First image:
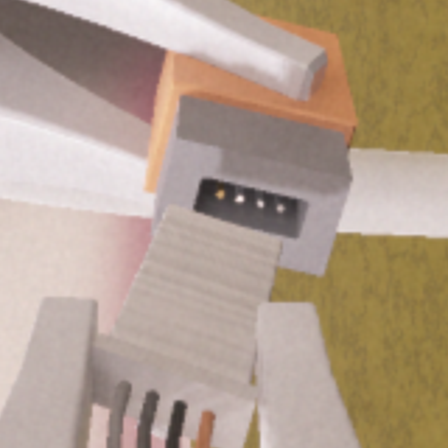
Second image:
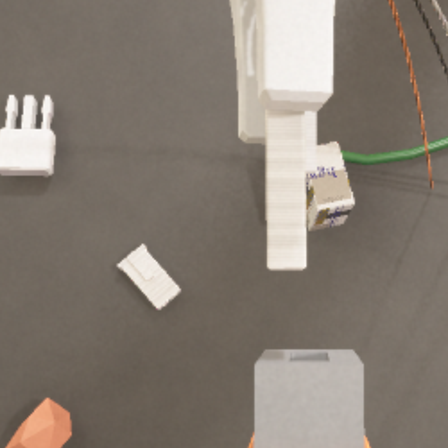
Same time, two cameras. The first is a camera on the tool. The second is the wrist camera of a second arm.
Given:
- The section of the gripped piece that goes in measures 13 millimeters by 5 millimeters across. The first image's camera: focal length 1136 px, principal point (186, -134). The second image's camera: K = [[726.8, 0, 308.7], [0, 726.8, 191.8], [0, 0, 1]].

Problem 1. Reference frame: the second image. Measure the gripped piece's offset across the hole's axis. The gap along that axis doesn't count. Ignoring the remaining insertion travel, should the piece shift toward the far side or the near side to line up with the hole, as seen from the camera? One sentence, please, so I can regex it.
It should shift toward the far side.
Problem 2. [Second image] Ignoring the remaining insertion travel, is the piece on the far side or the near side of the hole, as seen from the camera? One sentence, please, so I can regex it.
It is on the near side.
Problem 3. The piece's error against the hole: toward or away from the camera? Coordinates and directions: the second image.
Toward
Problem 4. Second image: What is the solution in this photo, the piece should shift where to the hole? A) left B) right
B
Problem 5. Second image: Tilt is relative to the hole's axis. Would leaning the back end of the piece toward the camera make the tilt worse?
Yes
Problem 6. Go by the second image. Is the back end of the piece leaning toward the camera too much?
Yes
